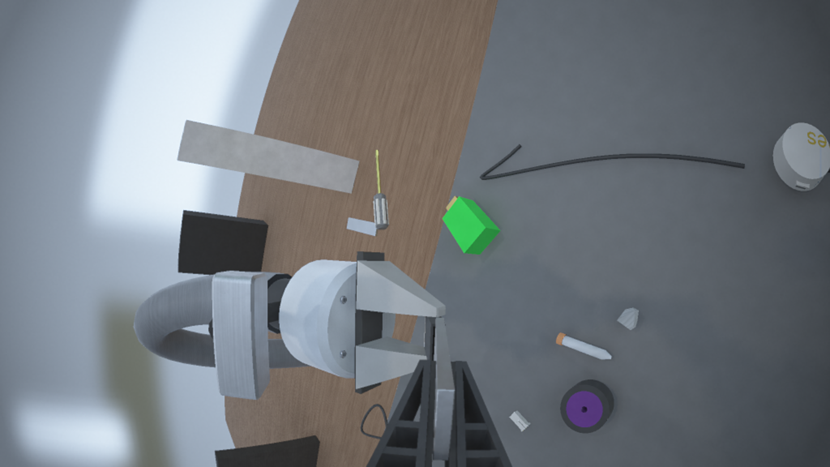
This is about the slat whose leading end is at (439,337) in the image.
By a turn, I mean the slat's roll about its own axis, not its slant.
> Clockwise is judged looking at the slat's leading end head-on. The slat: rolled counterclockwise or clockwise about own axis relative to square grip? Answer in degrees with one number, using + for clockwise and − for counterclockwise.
0

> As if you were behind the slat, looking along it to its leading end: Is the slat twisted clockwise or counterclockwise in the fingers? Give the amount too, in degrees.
0°

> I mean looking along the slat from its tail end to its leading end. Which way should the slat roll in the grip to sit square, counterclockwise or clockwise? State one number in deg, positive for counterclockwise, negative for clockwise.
0
